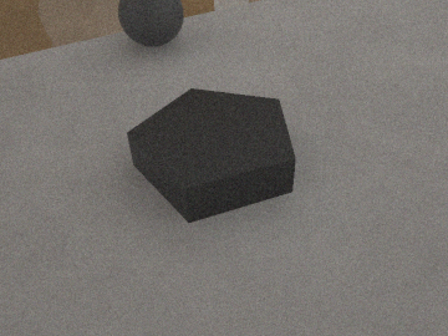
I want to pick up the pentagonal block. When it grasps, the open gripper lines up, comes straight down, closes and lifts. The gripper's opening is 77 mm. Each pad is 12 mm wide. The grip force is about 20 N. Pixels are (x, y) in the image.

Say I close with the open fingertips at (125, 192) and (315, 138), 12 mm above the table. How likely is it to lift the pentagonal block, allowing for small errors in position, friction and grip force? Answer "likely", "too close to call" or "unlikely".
likely
